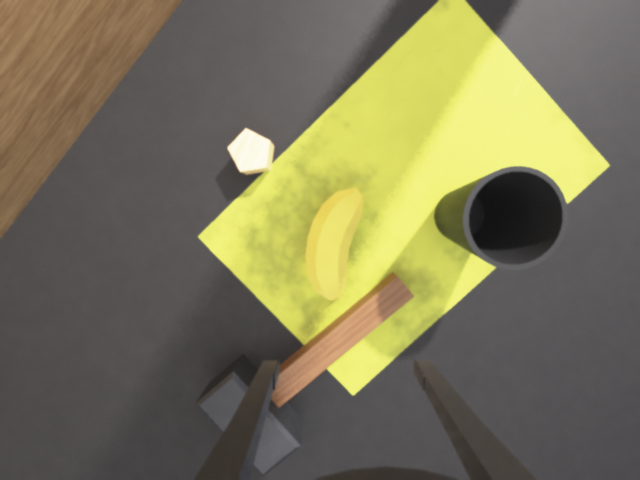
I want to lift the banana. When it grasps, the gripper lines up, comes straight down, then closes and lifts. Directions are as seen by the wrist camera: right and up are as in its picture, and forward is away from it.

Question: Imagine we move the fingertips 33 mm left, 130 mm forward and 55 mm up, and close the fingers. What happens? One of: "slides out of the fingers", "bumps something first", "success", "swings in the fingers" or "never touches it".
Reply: bumps something first
